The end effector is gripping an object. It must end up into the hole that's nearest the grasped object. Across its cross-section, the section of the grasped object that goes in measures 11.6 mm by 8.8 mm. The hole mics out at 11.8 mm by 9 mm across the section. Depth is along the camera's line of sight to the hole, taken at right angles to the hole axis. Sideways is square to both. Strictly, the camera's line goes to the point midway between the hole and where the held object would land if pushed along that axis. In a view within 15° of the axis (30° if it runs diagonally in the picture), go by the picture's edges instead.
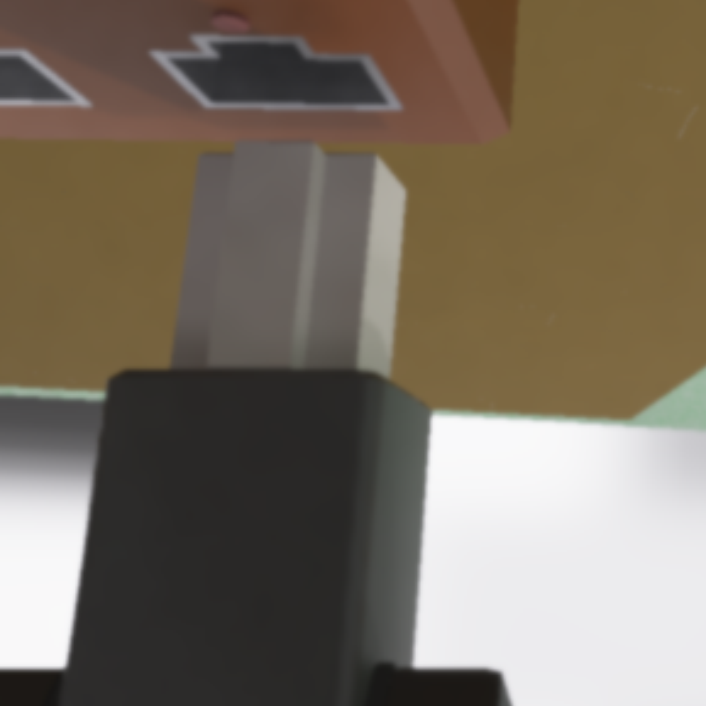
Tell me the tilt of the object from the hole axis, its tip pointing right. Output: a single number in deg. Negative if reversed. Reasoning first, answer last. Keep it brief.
Tip at x=306, y=169
30 mm back along its center line: x=256, y=630
If it were straight, that would be at x=256, y=630
The difference has a component of 0.0 px left
At about 17.64 px/mm, that's 0.0 / 17.64 = 0.0 mm
Its rear end leans asin(0.0 / 30) = 0° that way
Answer: 0
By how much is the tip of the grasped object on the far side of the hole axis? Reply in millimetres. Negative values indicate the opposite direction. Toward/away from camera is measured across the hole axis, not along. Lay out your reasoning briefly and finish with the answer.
Tip at x=306, y=169, hole at x=283, y=81
Gap along the axis ≈ 3.8 mm
Pushed straight in, it lands at x=312, y=118
Its miss has a component of 31.7 px away from the camera
Scale that way ≈ 5.82 px/mm
Offset = 31.7 / 5.82 = 5.4 mm
Answer: 5.4
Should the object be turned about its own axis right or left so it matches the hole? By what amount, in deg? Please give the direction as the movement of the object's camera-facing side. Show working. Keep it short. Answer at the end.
Across its tip, its midline runs from x=220, y=169 to x=392, y=170
Matched to the hole, that would run from x=219, y=168 to x=392, y=170
So it's rolled about 2° left
Answer: 2 degrees right
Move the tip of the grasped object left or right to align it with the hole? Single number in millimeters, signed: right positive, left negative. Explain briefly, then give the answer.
Tip at x=306, y=169, hole at x=283, y=81
Gap along the axis ≈ 3.8 mm
Pushed straight in, it lands at x=312, y=118
Its miss has a component of 32.9 px right
Scale that way ≈ 16.27 px/mm
Offset = 32.9 / 16.27 = 2.0 mm
Answer: -2.0
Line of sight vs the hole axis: 67 degrees
